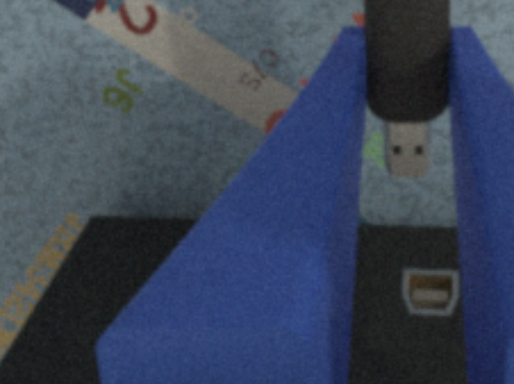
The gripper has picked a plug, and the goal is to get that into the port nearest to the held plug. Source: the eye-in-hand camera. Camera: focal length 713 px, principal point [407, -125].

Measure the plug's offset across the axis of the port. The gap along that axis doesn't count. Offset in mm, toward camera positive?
4 mm
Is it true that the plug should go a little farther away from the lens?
Yes
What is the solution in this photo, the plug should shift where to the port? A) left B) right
B
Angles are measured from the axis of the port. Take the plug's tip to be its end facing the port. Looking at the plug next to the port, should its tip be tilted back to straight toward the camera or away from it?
Its tip should be tilted back toward the camera.
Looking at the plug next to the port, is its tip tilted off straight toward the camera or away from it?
Its tip is tilted off away from the camera.
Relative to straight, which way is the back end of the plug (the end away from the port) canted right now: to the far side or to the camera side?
Camera side
